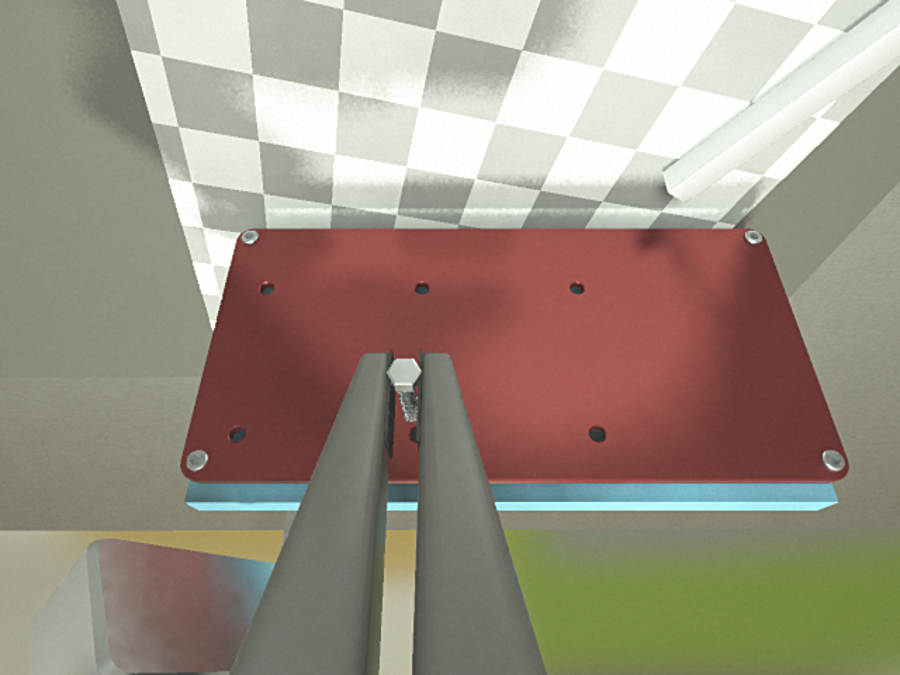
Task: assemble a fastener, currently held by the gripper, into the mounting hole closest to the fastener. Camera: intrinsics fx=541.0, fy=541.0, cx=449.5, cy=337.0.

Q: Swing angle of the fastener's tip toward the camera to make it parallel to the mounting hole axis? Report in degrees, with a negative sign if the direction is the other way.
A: 0

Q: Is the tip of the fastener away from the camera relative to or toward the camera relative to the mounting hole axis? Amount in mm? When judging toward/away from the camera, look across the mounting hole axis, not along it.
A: Toward, 6 mm

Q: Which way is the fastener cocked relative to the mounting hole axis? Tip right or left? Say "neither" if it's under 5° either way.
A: neither
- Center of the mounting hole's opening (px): [417, 433]
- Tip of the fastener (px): [411, 414]
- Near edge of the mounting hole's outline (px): [418, 441]
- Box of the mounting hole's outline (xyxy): [409, 426, 425, 441]
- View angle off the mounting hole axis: 20°
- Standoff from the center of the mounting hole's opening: 30 mm
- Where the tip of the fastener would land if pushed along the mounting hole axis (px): [417, 452]
